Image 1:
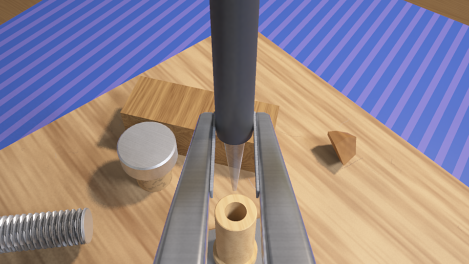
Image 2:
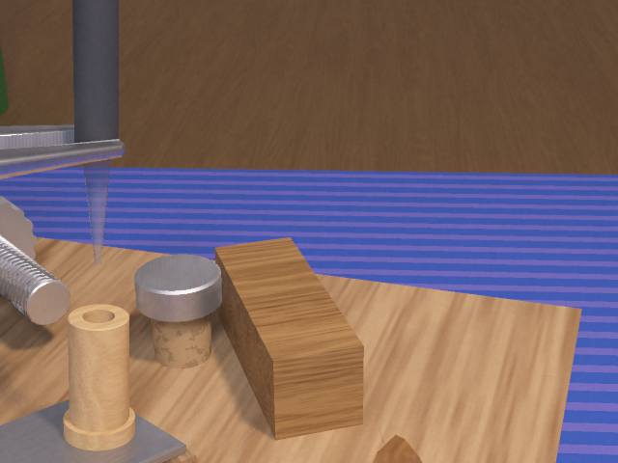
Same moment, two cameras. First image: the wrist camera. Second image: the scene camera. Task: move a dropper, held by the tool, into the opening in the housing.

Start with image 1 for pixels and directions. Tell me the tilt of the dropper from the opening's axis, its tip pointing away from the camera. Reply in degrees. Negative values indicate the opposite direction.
0.0
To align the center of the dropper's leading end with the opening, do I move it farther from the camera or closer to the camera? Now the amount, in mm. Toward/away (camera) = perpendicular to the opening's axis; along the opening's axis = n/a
0.0 mm
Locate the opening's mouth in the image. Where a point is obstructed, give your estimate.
[235, 211]
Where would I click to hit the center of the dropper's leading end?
[234, 189]
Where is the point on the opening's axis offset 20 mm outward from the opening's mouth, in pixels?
[236, 187]
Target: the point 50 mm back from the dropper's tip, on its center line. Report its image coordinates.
[234, 107]
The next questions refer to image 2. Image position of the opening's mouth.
[98, 316]
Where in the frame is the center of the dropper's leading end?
[97, 264]
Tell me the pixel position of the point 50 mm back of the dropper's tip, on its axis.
[96, 114]
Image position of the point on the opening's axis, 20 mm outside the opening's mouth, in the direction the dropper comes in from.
[98, 260]
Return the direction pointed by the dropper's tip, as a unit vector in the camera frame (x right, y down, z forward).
[-0.06, 0.94, 0.34]
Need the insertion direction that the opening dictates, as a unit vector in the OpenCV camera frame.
[-0.06, 0.94, 0.35]
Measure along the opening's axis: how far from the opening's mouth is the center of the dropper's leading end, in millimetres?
18.2 mm
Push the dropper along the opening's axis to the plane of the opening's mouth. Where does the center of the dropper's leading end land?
[98, 315]
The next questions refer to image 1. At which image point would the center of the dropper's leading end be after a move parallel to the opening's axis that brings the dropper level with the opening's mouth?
[234, 211]
